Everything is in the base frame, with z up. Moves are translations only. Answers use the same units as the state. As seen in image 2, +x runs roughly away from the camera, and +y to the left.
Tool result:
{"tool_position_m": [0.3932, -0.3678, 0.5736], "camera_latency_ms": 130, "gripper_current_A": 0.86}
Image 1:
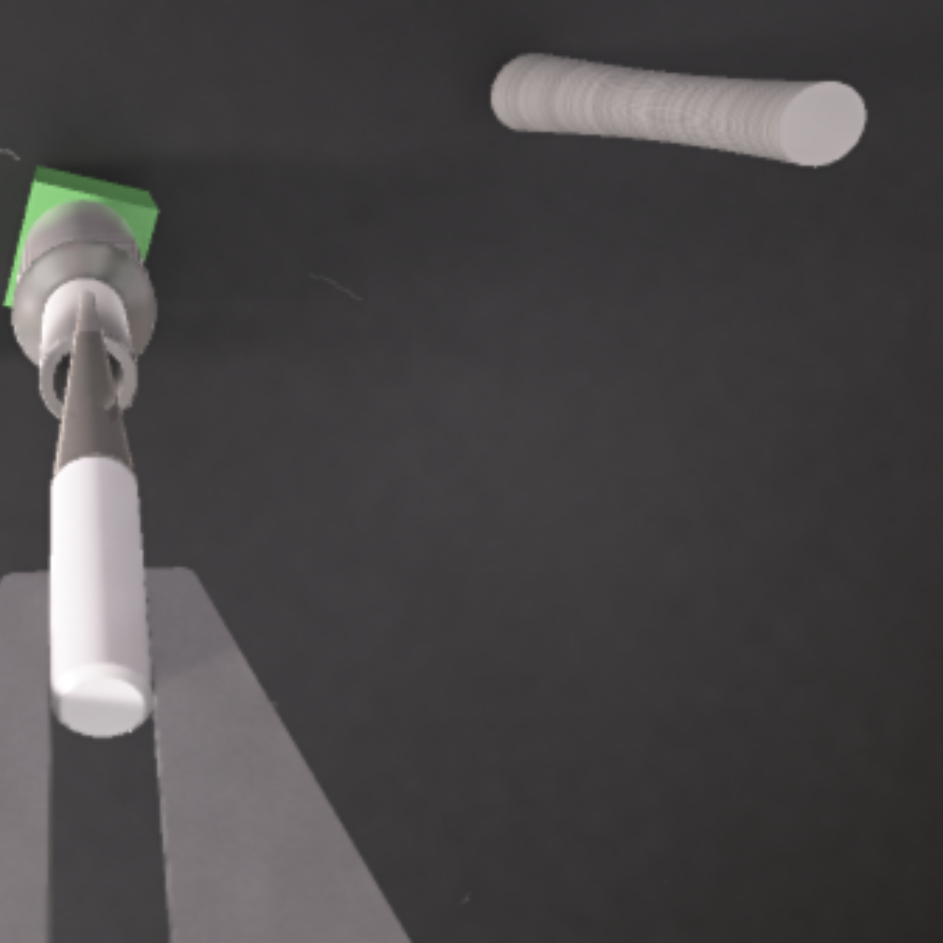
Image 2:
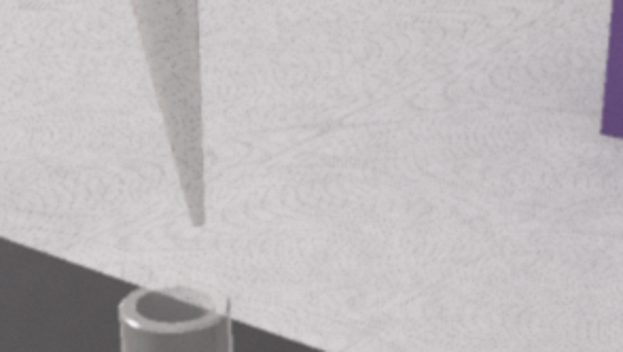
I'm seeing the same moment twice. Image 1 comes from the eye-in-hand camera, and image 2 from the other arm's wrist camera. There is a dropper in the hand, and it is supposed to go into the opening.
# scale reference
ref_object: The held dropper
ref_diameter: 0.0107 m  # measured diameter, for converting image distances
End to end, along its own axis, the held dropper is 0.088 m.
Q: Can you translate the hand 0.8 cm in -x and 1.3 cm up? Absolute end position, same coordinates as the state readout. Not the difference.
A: [0.3852, -0.3678, 0.5866]
